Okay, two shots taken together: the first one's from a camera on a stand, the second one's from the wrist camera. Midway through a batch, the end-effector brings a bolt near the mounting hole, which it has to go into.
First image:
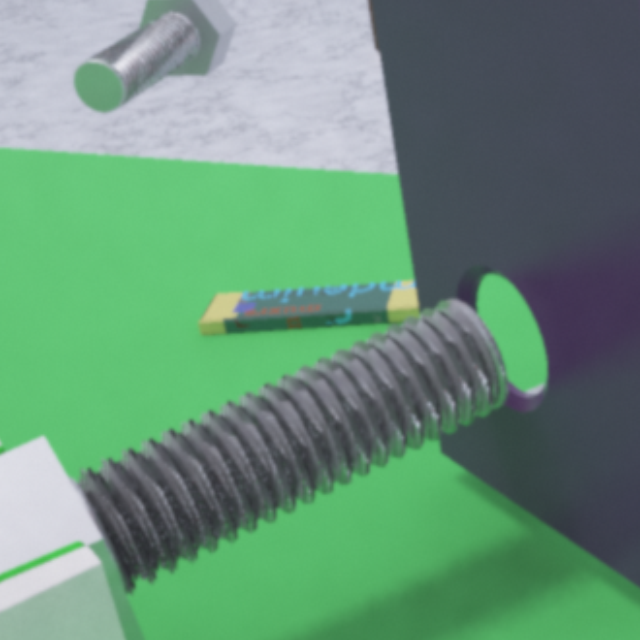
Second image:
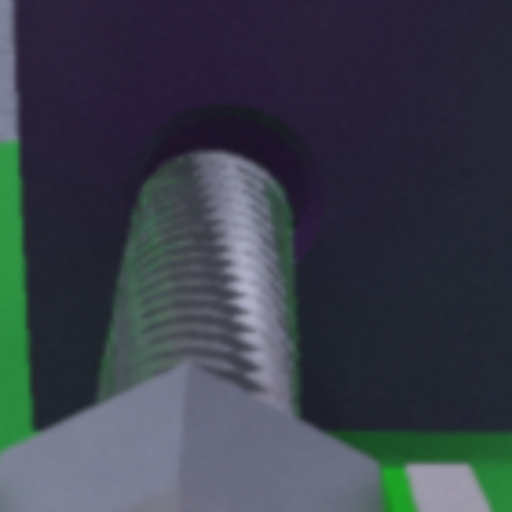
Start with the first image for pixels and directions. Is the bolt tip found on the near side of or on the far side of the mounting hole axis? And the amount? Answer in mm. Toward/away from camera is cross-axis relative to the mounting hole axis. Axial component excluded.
2.2 mm to the far side

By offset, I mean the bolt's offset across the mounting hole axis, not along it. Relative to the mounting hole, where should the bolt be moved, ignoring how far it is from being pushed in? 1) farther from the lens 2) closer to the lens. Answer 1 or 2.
2

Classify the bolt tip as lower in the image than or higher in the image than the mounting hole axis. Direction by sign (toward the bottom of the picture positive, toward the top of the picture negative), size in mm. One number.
0.5

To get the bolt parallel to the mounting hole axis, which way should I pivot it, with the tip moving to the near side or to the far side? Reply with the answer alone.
Far side

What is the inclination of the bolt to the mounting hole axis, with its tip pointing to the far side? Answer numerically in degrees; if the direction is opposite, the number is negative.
-4.8
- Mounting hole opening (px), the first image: (500, 339)
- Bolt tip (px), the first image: (476, 352)
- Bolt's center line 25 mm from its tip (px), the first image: (342, 417)
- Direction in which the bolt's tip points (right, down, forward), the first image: [0.81, -0.41, 0.41]
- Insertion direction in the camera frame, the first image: [0.80, -0.36, 0.49]
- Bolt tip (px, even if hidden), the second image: (211, 221)
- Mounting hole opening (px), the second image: (224, 200)
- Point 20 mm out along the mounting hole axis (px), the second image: (229, 256)
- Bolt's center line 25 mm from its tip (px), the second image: (204, 316)
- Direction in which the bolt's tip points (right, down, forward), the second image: [0.05, -0.60, 0.80]
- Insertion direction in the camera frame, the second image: [0.00, -0.53, 0.85]
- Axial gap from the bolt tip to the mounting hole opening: 3.7 mm
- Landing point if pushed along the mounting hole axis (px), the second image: (211, 211)
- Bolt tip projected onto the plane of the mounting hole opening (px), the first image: (495, 344)

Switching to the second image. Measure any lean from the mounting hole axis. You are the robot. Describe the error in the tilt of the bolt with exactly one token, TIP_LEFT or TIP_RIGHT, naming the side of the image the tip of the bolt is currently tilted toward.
TIP_RIGHT

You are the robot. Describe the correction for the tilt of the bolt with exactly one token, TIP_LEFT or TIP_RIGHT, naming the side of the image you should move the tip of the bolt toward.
TIP_LEFT
